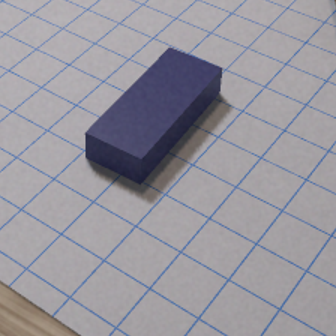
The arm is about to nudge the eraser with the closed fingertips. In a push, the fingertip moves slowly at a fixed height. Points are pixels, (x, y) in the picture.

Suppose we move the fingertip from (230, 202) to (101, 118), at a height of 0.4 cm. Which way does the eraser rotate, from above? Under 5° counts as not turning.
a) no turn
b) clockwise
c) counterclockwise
b
